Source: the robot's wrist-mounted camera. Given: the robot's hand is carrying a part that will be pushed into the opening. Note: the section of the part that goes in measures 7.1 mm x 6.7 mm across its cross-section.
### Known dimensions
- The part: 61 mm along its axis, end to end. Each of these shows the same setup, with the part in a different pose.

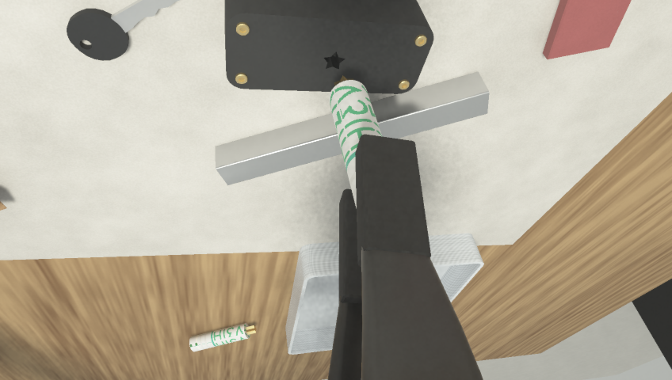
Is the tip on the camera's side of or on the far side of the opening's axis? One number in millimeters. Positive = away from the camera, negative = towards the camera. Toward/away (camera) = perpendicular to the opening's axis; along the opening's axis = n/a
+0.7
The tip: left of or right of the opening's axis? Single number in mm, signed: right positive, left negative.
+1.5
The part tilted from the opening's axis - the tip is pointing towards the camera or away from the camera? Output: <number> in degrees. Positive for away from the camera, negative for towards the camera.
0
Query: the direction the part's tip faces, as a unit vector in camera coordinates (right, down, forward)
[-0.18, -0.79, 0.59]

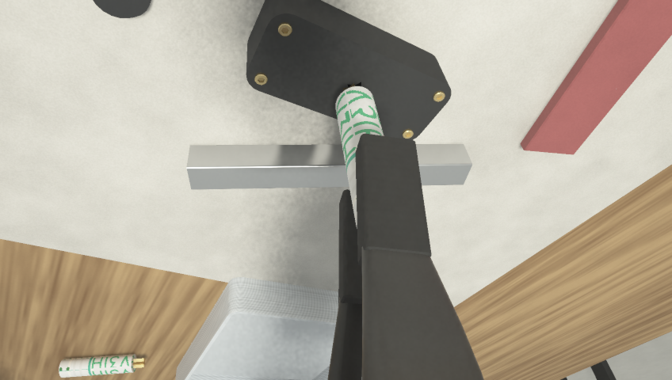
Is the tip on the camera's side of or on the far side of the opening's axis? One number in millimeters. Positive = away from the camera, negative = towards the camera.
-1.9
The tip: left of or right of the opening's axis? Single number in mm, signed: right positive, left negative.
-1.3
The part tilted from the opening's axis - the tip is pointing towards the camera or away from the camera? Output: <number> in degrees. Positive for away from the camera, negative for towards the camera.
0
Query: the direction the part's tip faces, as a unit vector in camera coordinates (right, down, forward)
[-0.11, -0.75, 0.66]

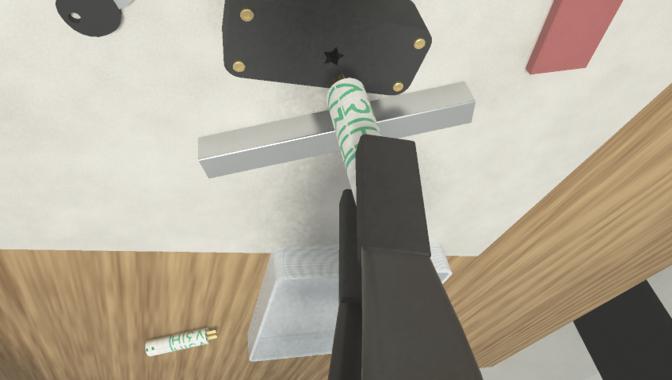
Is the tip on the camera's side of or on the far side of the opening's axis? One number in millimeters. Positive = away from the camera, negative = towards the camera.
+0.2
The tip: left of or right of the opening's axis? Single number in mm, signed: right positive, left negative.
+0.2
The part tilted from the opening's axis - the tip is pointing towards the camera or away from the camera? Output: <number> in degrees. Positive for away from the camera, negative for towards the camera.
-2
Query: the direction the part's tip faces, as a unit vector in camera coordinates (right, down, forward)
[-0.21, -0.80, 0.56]

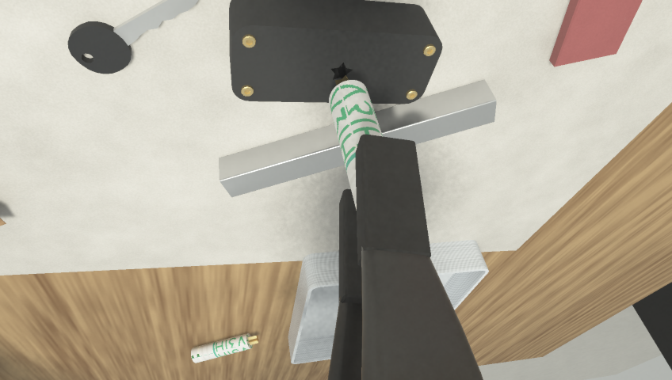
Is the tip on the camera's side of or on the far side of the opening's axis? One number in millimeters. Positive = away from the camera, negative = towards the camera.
-0.1
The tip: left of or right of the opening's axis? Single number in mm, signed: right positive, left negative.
-0.2
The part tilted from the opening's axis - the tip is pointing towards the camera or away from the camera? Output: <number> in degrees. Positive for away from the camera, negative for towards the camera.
0
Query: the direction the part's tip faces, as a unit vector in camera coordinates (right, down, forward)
[-0.18, -0.79, 0.59]

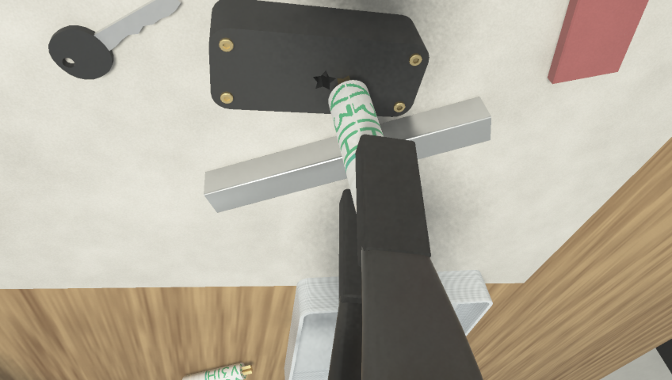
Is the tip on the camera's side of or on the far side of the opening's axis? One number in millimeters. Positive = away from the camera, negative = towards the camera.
+2.6
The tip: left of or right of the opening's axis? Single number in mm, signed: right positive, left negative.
+6.7
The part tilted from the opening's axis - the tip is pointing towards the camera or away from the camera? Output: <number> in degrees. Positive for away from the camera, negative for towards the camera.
-5
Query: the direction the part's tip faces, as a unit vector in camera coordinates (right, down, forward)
[-0.18, -0.79, 0.59]

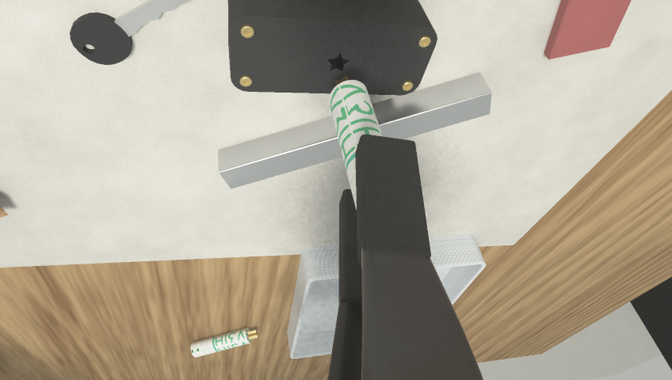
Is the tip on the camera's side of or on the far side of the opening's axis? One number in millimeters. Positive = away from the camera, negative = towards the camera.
0.0
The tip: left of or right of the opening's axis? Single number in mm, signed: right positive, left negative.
0.0
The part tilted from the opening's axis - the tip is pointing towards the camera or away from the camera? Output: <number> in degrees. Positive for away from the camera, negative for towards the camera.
0
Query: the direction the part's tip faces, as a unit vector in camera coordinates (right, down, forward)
[-0.18, -0.79, 0.59]

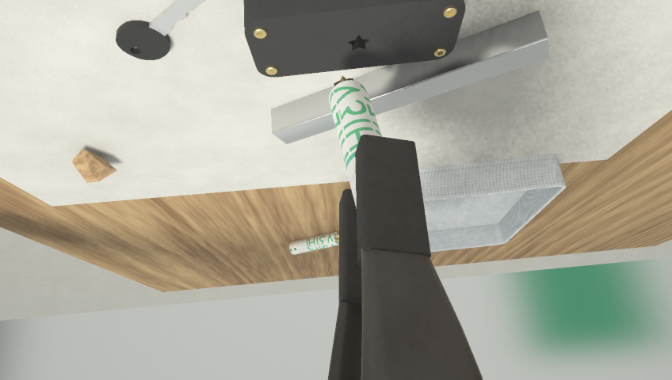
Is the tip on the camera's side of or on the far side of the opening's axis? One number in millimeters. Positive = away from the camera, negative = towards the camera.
+3.0
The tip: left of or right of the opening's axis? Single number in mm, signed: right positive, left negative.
-7.1
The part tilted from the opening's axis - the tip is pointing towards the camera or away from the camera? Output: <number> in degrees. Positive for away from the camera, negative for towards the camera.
+14
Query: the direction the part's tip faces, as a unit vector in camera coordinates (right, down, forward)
[-0.18, -0.79, 0.59]
